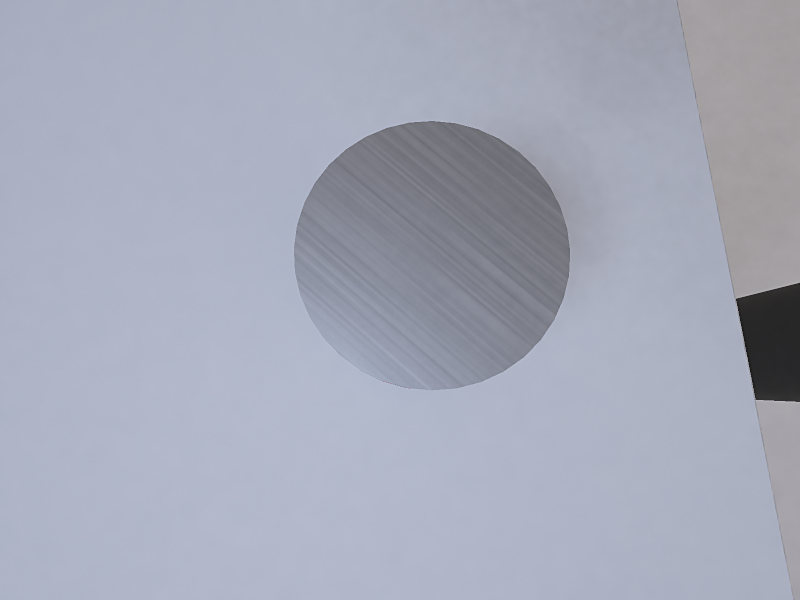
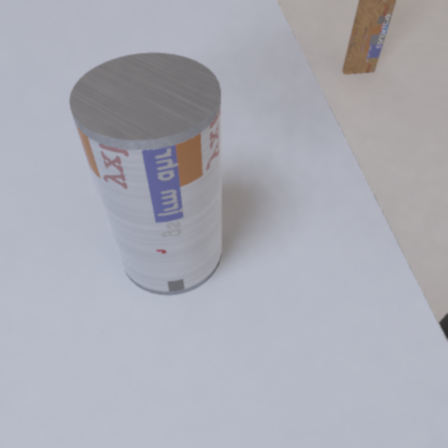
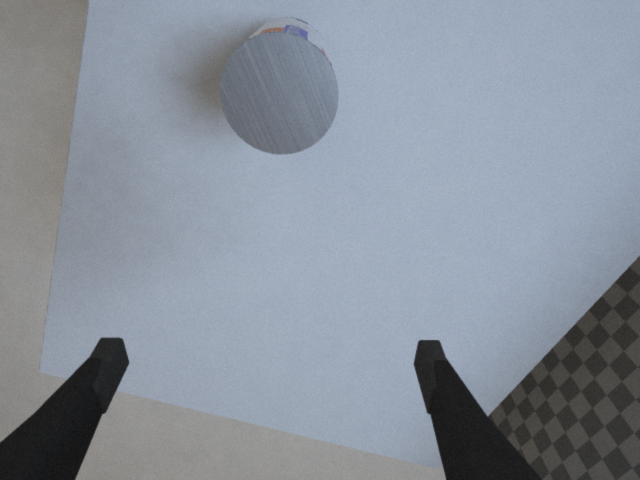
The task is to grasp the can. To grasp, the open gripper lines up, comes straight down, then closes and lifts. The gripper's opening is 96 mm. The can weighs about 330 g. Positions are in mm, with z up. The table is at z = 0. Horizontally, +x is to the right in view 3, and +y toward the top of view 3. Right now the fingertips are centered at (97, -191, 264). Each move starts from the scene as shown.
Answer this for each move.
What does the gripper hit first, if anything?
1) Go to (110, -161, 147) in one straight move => Nothing
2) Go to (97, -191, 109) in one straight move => Nothing
